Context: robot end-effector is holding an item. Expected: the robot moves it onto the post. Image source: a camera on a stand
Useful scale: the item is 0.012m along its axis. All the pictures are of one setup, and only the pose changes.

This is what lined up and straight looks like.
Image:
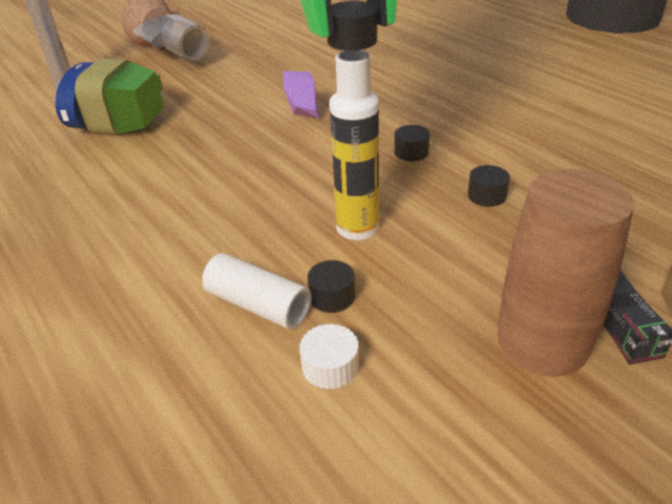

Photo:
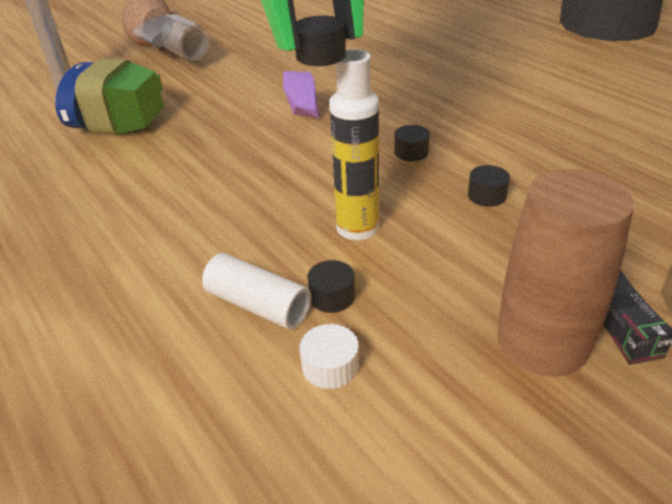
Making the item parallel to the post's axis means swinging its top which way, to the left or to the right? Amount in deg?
0.0 deg
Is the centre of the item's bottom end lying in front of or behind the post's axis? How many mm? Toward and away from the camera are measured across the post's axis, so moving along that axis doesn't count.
5.3 mm in front
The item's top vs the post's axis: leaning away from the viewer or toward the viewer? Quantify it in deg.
0.0 deg
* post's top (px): [352, 55]
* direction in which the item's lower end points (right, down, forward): [0.05, 0.77, 0.64]

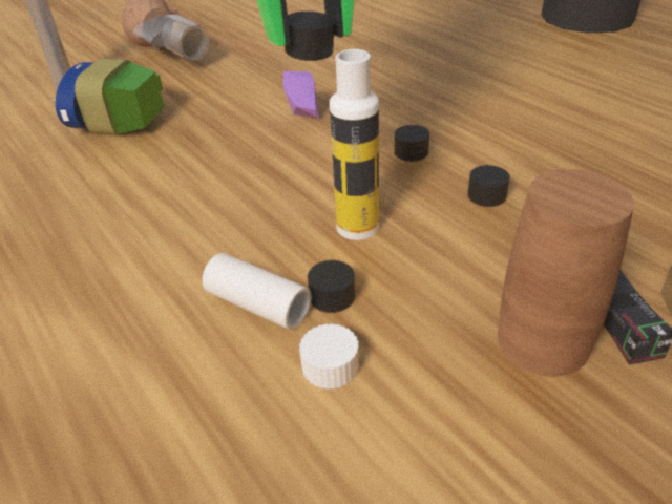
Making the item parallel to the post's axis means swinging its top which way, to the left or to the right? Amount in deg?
5.6 deg left
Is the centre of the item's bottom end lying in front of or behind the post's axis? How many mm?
4.2 mm behind
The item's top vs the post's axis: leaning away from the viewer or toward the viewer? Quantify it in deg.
0.9 deg toward
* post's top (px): [352, 55]
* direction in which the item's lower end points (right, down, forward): [-0.05, 0.76, 0.65]

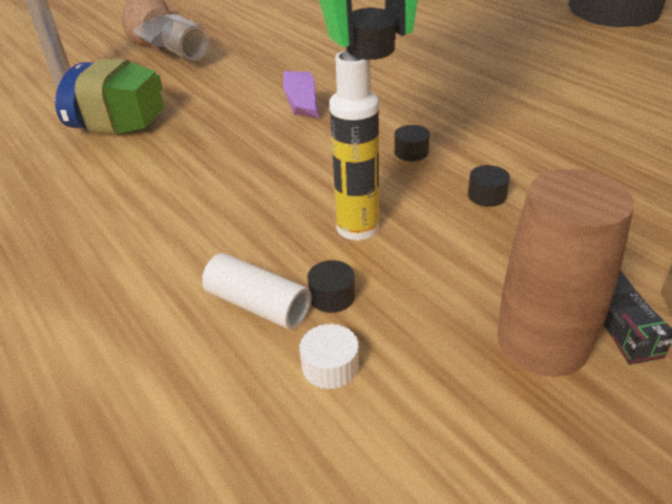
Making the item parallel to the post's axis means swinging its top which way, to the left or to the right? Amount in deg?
1.7 deg left
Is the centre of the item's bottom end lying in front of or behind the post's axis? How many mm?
4.3 mm behind
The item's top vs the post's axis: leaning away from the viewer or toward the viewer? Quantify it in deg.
5.1 deg toward
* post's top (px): [352, 55]
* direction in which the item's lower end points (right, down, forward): [0.02, 0.71, 0.71]
